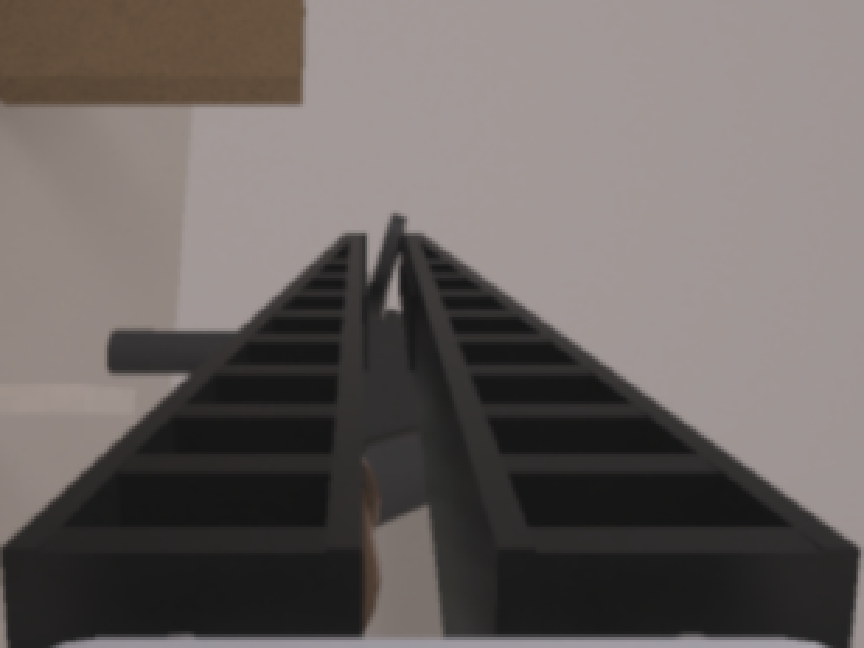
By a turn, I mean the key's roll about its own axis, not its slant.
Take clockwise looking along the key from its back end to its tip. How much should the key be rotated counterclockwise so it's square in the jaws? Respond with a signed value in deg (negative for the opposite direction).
17
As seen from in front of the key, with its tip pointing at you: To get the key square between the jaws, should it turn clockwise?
Yes
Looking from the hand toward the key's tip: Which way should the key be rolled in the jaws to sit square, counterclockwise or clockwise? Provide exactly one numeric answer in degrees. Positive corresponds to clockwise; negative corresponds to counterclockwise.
-17
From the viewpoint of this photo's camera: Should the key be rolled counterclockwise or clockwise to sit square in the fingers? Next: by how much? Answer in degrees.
Counterclockwise, 17°
